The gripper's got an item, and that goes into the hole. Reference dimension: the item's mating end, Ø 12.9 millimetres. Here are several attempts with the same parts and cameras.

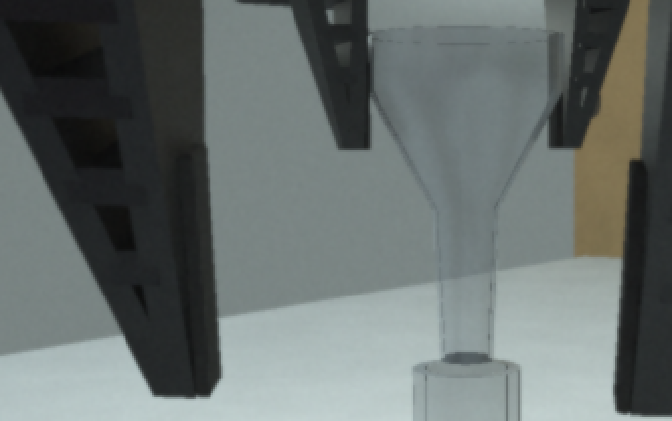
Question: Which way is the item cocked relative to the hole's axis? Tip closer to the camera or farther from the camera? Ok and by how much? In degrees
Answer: 0.0°
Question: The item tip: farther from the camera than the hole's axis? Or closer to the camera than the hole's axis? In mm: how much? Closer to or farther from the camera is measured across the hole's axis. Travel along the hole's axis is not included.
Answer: 0.0 mm
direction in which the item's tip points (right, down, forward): [0.00, 0.99, 0.15]
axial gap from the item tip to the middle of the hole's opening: 1.5 mm

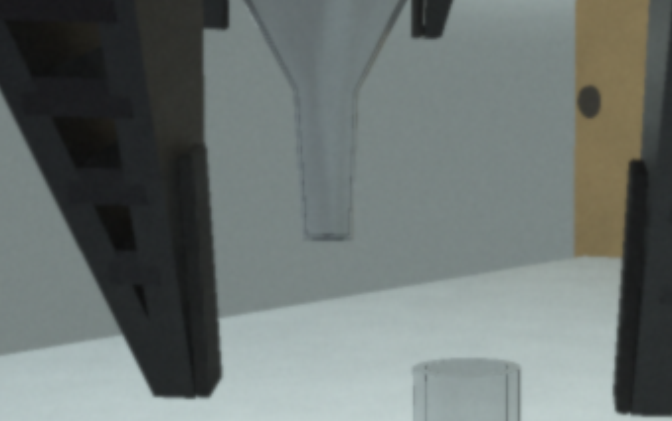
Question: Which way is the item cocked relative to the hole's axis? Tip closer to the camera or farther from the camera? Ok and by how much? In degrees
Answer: closer, 0.2°
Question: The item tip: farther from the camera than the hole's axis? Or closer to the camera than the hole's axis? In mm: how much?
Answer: farther, 14.0 mm
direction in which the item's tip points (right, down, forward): [-0.01, 0.99, 0.15]
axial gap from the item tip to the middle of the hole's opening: 24.3 mm

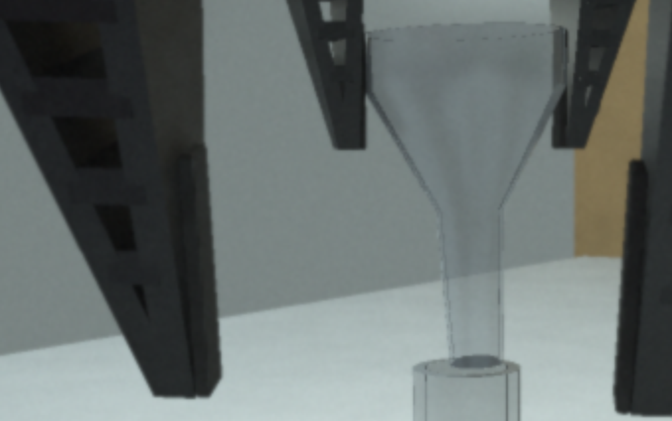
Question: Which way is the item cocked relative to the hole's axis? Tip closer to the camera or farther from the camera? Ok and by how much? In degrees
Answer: farther, 0.9°
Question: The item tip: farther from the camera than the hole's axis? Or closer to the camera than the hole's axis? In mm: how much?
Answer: closer, 4.9 mm
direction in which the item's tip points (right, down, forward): [0.04, 0.98, 0.17]
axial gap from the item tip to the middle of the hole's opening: 1.6 mm

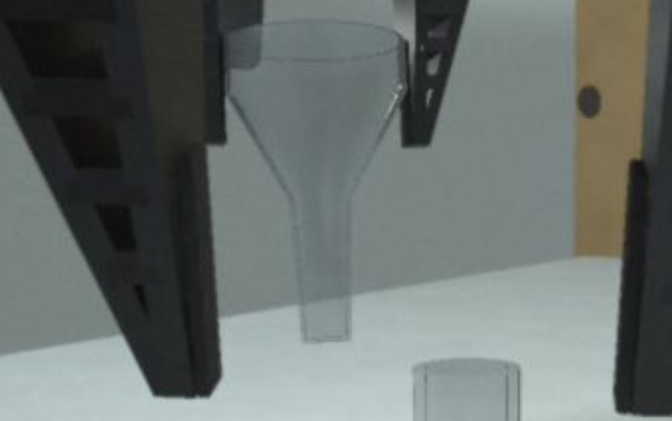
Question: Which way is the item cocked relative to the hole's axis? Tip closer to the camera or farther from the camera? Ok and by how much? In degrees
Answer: closer, 7.7°
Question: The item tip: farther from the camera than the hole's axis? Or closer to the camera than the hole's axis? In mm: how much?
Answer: farther, 16.6 mm
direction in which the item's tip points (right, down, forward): [0.04, 1.00, 0.02]
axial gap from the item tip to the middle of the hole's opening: 2.9 mm

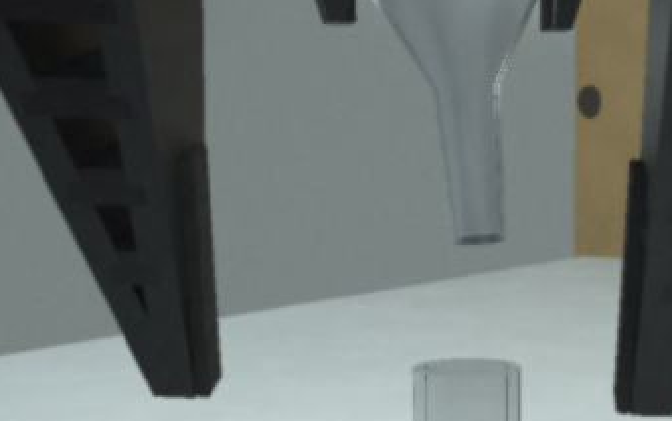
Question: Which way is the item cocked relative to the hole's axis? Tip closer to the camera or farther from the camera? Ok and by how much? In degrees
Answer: farther, 2.0°
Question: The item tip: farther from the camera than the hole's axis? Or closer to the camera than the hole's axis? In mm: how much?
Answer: farther, 1.1 mm
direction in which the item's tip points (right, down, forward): [0.08, 0.98, 0.19]
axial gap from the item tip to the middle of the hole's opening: 24.5 mm

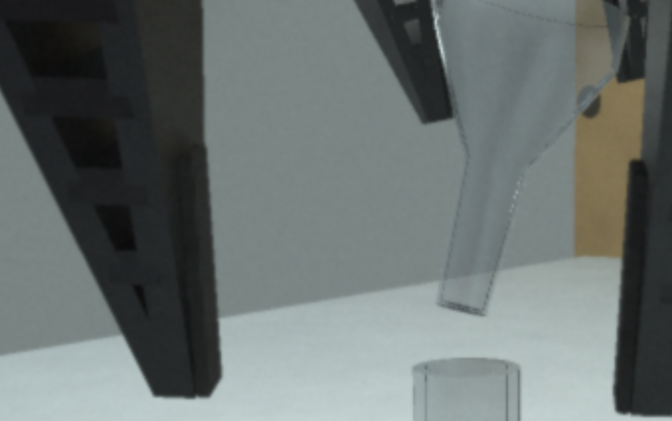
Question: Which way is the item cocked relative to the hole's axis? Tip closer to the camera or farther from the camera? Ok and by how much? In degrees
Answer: closer, 3.6°
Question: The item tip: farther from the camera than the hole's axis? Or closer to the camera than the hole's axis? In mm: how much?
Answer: farther, 2.9 mm
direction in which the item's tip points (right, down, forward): [-0.24, 0.97, 0.08]
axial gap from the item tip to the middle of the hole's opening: 10.9 mm
